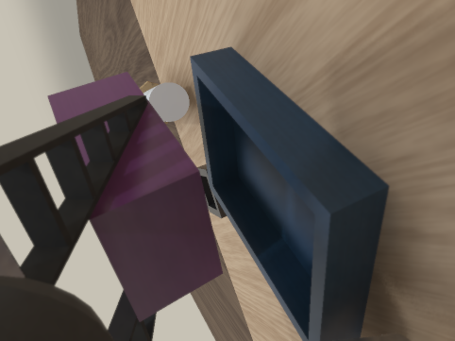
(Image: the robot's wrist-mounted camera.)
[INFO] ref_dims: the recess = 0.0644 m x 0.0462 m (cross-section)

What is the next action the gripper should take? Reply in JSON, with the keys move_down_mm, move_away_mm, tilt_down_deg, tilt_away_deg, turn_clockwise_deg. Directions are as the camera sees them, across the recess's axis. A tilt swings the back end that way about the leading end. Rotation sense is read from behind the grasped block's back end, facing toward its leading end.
{"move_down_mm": 16.0, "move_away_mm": -16.6, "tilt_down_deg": -4, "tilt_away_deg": 1, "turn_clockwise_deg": 0}
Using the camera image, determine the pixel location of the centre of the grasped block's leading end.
x=171, y=165
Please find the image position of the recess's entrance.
x=247, y=195
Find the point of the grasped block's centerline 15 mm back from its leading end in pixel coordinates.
x=122, y=186
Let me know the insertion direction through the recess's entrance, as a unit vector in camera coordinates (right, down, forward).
[0.86, -0.29, 0.42]
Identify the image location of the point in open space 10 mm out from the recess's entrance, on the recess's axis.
x=213, y=209
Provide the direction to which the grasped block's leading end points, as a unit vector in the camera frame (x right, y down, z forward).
[0.83, -0.35, 0.44]
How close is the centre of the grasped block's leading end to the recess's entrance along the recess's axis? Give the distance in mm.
14 mm
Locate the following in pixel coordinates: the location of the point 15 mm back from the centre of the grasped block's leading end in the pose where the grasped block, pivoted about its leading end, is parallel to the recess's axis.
x=120, y=183
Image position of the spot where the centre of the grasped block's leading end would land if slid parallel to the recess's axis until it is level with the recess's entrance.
x=215, y=150
